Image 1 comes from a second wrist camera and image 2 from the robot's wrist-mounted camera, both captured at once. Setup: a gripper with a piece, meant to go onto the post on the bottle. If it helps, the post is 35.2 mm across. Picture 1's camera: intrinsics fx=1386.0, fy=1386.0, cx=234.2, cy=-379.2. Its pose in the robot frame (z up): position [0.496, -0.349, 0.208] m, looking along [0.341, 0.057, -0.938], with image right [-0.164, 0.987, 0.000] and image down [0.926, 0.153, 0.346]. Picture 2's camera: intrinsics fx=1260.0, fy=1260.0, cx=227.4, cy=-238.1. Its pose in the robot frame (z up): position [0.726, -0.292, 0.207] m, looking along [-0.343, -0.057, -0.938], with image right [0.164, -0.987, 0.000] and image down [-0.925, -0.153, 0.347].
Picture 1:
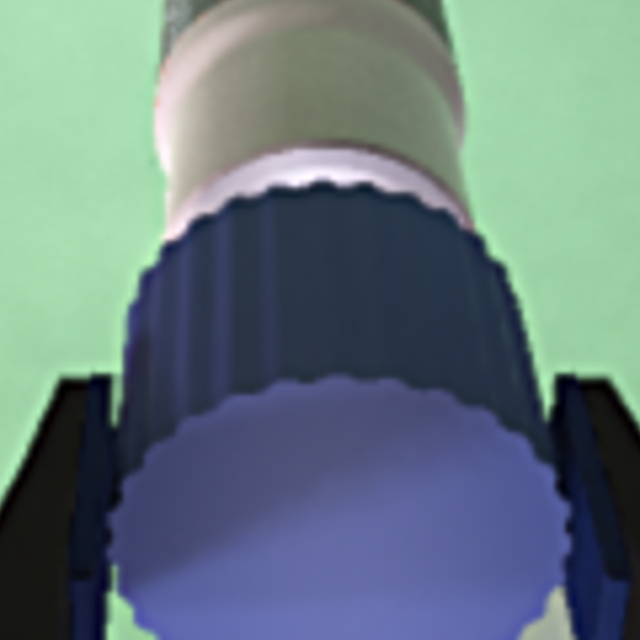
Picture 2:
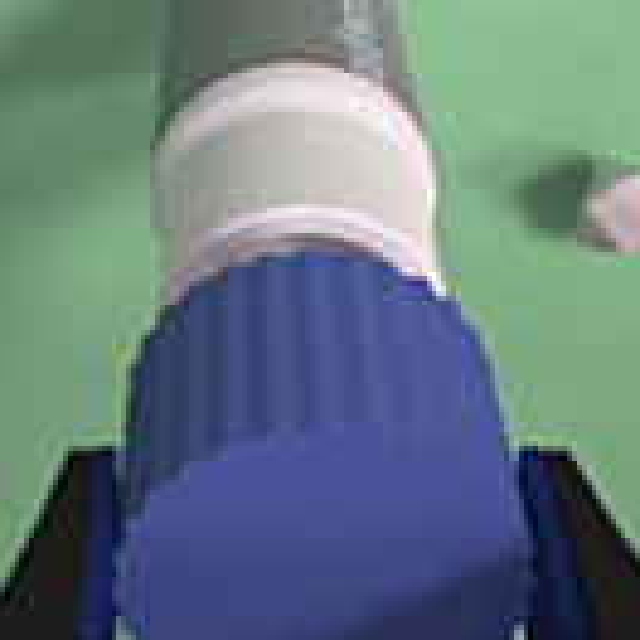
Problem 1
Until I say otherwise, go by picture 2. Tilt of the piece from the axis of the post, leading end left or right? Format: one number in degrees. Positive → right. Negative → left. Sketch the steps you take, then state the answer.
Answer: Leading end at [309, 395]
20 mm back along its center line: [321, 561]
If it were straight, that would be at [321, 561]
The difference has a component of 0.0 px right
At about 10.15 px/mm, that's 0.0 / 10.15 = 0.0 mm
Its tail end leans asin(0.0 / 20) = 0° that way
Answer: 0
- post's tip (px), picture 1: [321, 271]
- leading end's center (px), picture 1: [323, 337]
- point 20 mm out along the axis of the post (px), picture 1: [333, 434]
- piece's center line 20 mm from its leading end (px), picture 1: [336, 521]
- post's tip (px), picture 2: [302, 329]
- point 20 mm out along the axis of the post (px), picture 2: [312, 476]
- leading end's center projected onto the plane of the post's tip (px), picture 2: [304, 333]
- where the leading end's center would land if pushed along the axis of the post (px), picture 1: [318, 268]
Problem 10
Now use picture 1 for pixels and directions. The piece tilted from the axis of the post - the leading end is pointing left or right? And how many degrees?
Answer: 0°
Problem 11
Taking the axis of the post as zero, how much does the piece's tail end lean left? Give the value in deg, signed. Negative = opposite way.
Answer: 0
